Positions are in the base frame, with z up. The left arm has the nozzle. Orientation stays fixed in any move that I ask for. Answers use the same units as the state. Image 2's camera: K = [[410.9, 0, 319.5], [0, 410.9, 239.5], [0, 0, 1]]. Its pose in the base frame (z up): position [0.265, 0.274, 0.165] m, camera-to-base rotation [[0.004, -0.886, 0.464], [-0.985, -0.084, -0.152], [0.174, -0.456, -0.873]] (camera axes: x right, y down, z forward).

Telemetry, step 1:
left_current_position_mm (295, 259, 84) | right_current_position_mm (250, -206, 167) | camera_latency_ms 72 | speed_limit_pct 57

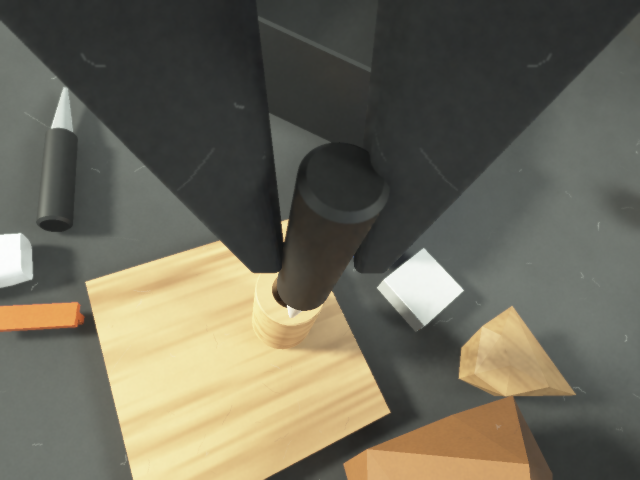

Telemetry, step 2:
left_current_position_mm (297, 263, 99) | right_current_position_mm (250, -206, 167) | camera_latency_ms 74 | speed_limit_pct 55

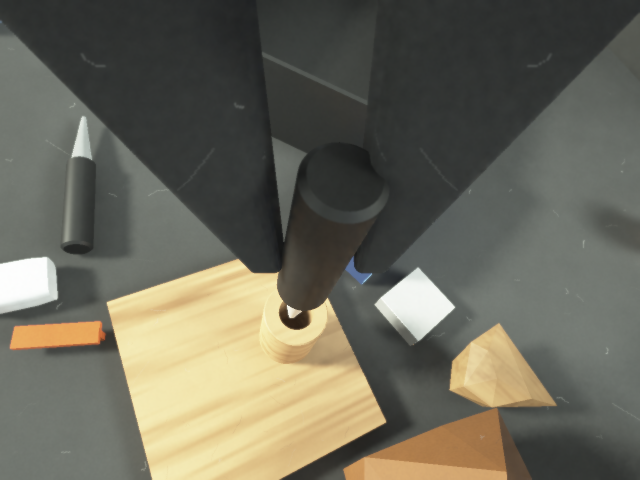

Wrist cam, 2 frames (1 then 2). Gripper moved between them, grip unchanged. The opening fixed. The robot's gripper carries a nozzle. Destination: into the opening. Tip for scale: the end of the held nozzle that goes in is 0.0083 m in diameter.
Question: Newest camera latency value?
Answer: 74 ms
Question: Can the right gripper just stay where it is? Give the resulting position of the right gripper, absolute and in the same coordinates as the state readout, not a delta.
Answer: (250, -206, 167)
